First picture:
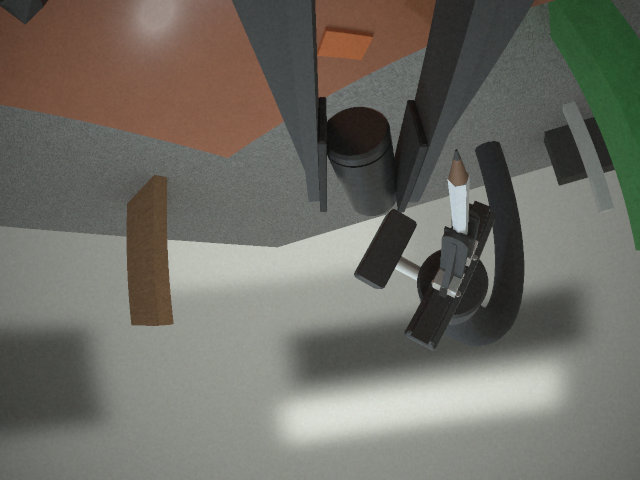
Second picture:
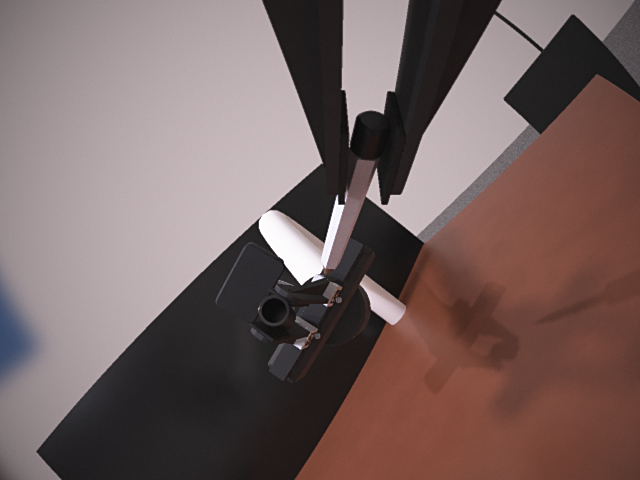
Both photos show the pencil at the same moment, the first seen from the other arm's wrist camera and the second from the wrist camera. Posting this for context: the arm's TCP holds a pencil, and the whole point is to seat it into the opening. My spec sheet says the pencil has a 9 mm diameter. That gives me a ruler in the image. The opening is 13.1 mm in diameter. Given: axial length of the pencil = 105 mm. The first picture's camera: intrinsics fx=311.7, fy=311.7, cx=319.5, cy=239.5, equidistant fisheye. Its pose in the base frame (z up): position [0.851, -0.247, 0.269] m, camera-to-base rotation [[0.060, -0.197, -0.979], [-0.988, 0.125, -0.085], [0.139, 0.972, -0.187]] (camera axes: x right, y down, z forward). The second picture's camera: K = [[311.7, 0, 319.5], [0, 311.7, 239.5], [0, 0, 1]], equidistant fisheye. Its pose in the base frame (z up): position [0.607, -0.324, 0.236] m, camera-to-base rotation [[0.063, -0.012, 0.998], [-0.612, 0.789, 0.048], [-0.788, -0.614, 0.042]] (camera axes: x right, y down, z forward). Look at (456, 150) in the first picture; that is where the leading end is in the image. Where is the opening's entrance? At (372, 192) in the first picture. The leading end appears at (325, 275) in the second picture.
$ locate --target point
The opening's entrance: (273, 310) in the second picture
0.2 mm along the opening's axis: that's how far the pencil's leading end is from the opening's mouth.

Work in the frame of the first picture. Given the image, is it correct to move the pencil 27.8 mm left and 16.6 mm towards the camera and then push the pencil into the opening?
No. Swing the pencil's tail end 8° left and 4° towards the camera, pivoting on its leading end. Then make that move, and slide it straight in.
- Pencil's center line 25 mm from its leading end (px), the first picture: (458, 182)
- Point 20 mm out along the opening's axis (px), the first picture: (379, 218)
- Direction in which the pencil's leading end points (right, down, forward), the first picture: [-0.42, -0.27, -0.86]
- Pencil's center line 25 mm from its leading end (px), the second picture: (331, 256)
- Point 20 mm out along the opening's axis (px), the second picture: (266, 304)
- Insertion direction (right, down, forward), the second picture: [0.03, 0.36, 0.93]
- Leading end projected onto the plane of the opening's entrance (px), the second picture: (325, 275)
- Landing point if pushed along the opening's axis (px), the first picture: (456, 149)
